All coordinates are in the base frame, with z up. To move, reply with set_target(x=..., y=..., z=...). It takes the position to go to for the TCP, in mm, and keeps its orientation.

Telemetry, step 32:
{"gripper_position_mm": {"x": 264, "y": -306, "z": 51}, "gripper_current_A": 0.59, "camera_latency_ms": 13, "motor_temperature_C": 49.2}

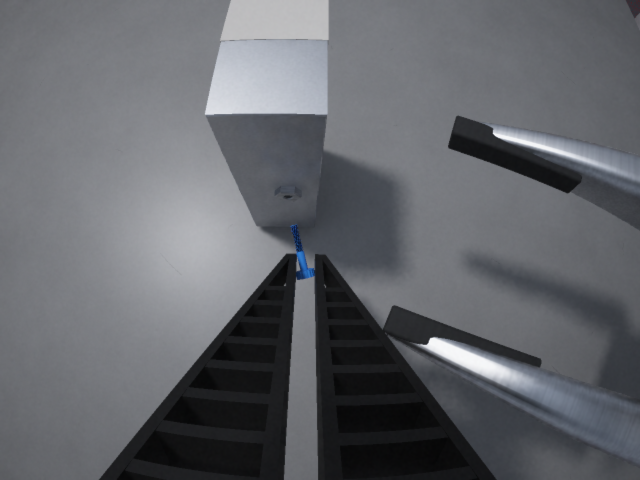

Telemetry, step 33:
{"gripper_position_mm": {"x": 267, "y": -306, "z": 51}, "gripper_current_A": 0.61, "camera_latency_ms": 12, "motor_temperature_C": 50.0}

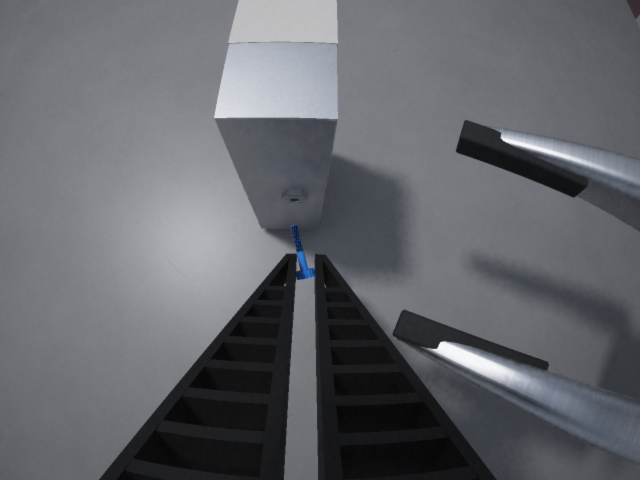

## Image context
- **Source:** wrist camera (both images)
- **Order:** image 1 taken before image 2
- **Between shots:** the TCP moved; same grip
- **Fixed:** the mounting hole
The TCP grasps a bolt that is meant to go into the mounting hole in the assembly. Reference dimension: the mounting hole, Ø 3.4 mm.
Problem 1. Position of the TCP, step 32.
{"x": 264, "y": -306, "z": 51}
